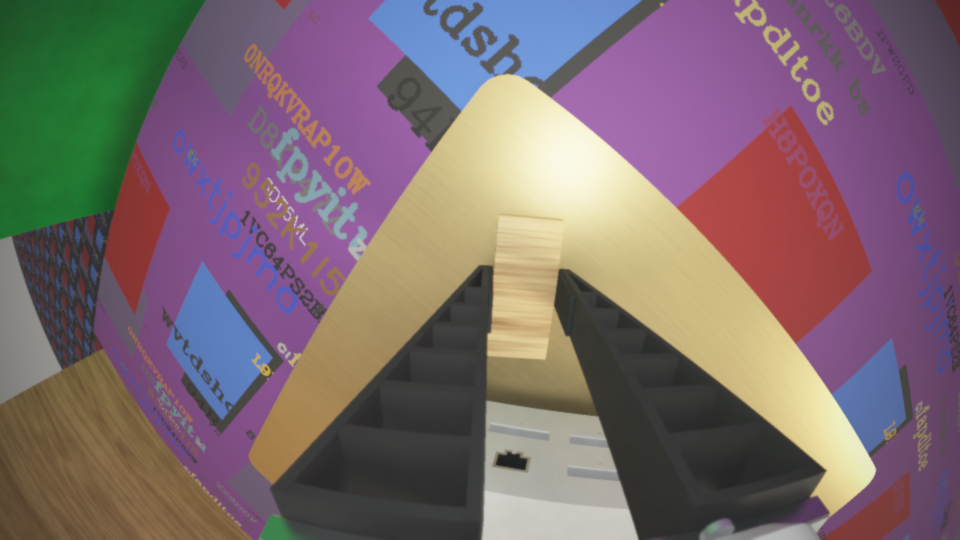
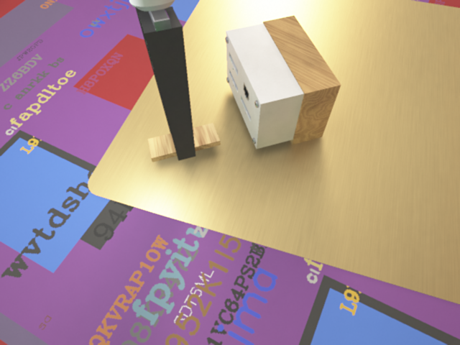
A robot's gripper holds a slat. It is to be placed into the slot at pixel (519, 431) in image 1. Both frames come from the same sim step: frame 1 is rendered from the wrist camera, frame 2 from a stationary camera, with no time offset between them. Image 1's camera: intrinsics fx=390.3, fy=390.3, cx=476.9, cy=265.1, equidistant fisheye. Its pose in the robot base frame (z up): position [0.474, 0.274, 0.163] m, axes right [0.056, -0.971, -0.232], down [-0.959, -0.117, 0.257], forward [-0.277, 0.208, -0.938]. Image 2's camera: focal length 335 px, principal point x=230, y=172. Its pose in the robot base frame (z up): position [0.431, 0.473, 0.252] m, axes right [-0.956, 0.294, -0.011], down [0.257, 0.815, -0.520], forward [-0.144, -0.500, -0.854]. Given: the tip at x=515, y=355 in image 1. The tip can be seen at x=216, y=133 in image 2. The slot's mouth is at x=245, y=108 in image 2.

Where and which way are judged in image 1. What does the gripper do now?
Turn the slat 12° clockwise, as seen from its tail end. Shift the slat 6 mm right and 17 mm to the near side. Then slide it straight in.
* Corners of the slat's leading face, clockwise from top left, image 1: x=486, y=350, x=543, y=354, x=545, y=359, x=486, y=355
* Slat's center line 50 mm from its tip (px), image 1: x=528, y=245
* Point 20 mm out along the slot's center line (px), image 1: x=524, y=395
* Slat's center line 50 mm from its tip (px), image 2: x=162, y=147
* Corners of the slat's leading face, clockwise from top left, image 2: x=213, y=122, x=220, y=140, x=220, y=144, x=213, y=126
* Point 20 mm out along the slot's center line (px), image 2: x=224, y=113
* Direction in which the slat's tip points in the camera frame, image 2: [0.96, -0.26, 0.12]
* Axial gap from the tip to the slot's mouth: 29 mm
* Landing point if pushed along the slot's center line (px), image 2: x=247, y=125
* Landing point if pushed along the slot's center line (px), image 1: x=509, y=407
